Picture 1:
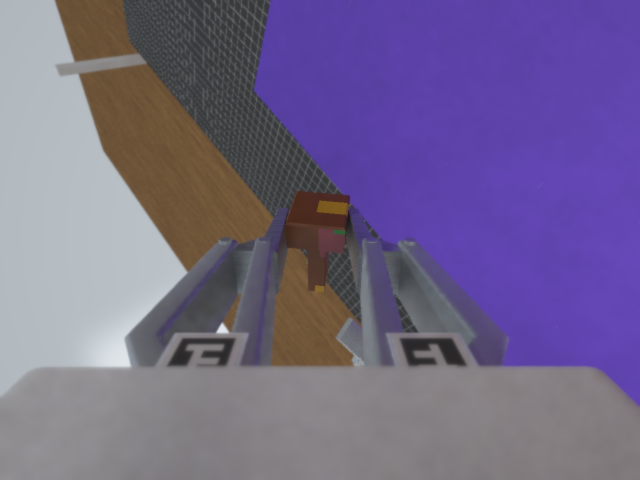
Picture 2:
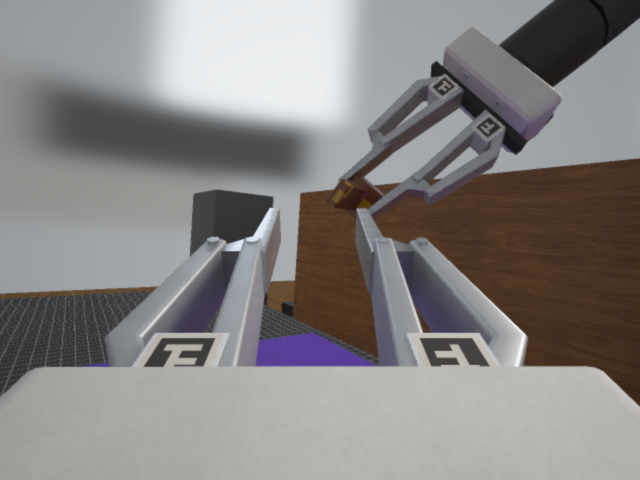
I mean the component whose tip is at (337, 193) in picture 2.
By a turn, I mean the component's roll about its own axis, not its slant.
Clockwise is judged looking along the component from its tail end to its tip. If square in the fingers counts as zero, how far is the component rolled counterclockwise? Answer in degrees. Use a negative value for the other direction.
-8
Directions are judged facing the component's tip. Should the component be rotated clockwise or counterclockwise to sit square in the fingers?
clockwise
